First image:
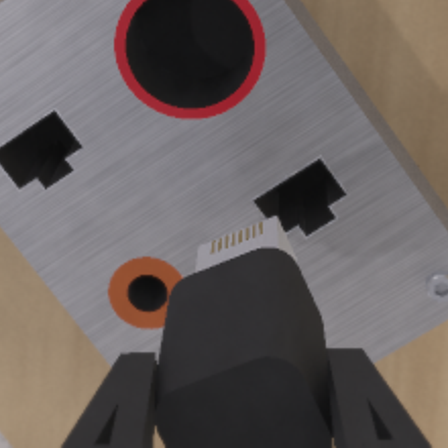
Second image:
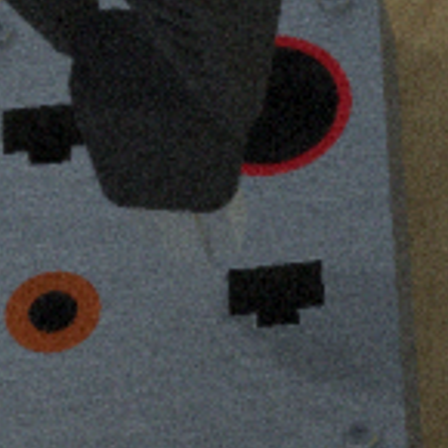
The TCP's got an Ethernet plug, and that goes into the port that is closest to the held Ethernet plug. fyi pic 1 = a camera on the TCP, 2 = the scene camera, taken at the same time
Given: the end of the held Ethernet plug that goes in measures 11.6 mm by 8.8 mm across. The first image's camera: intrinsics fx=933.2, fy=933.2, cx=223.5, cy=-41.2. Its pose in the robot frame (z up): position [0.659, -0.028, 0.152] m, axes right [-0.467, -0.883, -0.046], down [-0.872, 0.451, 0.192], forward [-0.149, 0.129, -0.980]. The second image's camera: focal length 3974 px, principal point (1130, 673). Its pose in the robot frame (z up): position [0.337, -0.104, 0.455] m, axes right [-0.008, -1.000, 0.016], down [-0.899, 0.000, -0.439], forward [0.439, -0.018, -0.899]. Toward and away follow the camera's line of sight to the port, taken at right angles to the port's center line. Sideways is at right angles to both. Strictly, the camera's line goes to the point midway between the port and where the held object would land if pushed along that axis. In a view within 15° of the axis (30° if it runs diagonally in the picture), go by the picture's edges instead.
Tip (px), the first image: (247, 250)
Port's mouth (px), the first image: (299, 197)
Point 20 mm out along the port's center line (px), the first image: (305, 267)
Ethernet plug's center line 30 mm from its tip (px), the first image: (244, 391)
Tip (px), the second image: (197, 229)
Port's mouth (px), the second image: (276, 288)
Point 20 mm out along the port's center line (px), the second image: (247, 201)
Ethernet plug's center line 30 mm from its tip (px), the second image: (151, 91)
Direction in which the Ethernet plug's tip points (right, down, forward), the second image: [-0.03, 0.44, 0.90]
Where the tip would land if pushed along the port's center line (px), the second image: (215, 278)
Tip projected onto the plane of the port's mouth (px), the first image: (248, 211)

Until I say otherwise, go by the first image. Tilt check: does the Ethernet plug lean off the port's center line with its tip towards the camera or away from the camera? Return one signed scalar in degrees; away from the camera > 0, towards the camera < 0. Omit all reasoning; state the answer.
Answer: 0

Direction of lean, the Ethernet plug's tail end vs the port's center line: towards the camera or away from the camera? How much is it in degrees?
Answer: 0 degrees

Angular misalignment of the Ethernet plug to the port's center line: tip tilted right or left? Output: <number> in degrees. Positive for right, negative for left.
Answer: -1

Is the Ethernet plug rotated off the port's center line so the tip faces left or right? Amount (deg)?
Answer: Left, 1 degree

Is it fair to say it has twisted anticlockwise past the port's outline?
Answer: No

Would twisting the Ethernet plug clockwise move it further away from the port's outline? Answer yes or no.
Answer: Yes

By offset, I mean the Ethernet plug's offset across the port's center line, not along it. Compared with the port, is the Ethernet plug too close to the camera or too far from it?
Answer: Too far

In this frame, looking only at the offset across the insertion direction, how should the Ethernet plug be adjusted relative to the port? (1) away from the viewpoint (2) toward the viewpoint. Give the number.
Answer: 2
